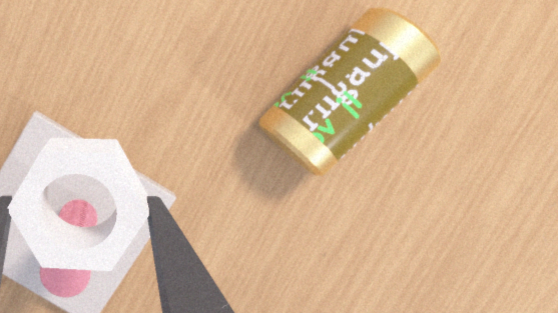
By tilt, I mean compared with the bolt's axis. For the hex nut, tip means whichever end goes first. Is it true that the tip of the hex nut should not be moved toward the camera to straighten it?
Yes

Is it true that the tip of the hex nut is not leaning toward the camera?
No

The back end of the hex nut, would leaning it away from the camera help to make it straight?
No

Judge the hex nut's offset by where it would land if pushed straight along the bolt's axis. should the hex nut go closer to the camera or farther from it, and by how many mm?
farther from the camera, 43.1 mm
